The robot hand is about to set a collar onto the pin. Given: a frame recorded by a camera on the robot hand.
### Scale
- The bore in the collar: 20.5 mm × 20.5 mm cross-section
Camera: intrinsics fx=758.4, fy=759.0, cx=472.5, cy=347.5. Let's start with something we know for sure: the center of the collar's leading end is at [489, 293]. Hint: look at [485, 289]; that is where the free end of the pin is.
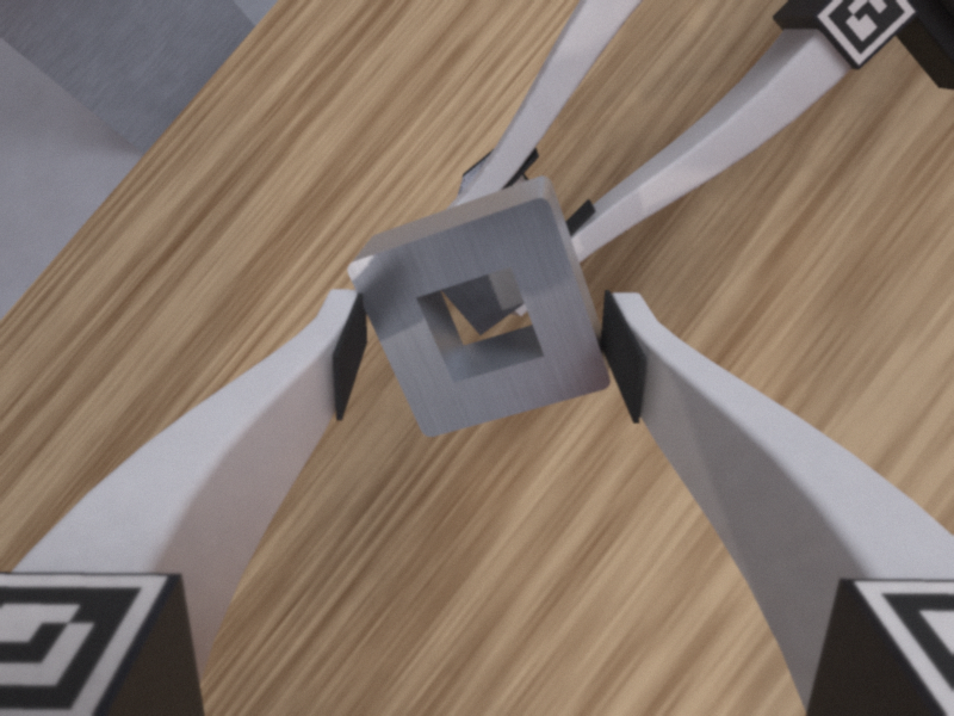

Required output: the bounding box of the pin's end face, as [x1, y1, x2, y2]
[435, 241, 535, 335]
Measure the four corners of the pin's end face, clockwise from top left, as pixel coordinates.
[435, 284], [491, 241], [535, 295], [480, 335]
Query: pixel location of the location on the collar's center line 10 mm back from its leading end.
[484, 310]
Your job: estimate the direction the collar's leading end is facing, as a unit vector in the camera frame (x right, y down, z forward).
[0.11, -0.43, 0.90]
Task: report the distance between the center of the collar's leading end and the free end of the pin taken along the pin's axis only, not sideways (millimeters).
11.2
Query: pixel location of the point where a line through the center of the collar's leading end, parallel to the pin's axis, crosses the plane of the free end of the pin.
[490, 278]
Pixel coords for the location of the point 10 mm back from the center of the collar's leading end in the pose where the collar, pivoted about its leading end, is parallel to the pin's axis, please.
[487, 309]
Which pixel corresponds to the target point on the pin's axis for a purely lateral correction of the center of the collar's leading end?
[484, 306]
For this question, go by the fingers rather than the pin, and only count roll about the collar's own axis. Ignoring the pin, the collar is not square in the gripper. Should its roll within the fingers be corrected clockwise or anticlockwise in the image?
Clockwise
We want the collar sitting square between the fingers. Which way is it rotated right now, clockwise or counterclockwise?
Right now it's rotated counterclockwise, by 21.9°.
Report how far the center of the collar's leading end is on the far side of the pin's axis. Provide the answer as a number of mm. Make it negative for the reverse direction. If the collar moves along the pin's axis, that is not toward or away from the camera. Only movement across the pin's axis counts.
-3.1
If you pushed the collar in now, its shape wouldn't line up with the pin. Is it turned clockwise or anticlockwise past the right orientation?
It's turned clockwise past it.
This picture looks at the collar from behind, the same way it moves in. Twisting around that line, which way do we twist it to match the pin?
Counterclockwise.
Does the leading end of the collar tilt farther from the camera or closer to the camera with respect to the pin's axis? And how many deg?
1.8° closer
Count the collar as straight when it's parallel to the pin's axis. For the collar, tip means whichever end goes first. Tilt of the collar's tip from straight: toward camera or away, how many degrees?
Toward, 1.8°
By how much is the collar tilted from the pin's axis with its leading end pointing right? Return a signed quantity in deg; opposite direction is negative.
3.5
